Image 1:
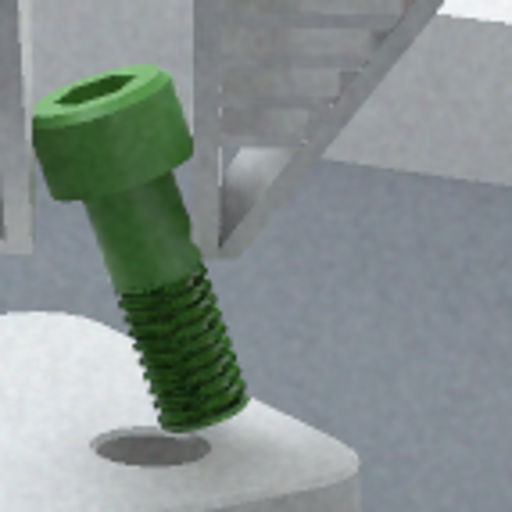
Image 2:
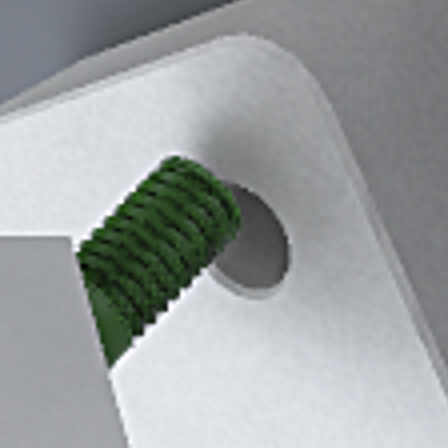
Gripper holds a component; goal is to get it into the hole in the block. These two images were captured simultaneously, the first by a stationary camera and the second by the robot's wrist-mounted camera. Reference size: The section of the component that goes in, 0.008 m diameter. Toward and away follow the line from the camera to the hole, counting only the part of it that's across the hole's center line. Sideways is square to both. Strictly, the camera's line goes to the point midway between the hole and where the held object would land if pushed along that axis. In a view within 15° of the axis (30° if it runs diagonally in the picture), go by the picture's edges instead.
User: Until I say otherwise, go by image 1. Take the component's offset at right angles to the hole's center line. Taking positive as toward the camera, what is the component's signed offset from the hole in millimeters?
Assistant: -1.8 mm

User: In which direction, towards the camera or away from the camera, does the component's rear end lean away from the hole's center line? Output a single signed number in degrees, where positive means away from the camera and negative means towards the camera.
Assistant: 2

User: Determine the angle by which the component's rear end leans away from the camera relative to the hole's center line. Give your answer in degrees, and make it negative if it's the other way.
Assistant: 2

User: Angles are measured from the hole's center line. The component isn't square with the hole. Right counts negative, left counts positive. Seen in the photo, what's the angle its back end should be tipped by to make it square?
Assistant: -19°

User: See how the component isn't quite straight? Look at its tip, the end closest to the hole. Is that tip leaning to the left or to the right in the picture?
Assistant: Right

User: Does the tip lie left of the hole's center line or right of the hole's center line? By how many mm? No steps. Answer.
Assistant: 4.4 mm right
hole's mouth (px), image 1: (150, 446)
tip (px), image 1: (205, 414)
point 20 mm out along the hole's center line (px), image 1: (156, 213)
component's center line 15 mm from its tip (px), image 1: (148, 246)
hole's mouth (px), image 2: (238, 240)
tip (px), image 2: (202, 194)
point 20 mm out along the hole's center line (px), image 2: (59, 363)
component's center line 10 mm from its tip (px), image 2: (115, 285)
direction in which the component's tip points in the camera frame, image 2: [0.66, -0.68, 0.33]
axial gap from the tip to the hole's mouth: 2.3 mm
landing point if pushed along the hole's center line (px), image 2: (222, 182)
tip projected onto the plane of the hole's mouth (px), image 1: (205, 440)
